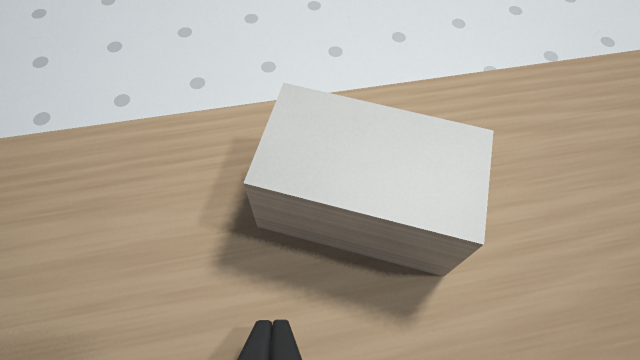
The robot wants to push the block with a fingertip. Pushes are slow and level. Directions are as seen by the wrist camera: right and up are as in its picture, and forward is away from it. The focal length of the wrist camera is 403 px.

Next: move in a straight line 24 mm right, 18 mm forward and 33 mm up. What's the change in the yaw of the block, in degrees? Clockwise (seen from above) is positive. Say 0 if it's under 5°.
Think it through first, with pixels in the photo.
The push goes from (272, 330) to (349, 213).
In the photo, it goes mostly up.
The center of mass is at (366, 182). Projected to the push's height, it's at (363, 191).
The push's line passes through the center of mass.
Pushing up, through the center of mass, slides it with almost no turn.
Answer: 0

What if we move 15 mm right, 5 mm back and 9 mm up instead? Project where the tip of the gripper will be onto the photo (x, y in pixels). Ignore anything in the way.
(322, 304)

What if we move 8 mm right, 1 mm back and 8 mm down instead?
(298, 359)

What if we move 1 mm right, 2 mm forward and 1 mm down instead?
(276, 331)

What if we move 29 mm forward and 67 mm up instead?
(282, 119)
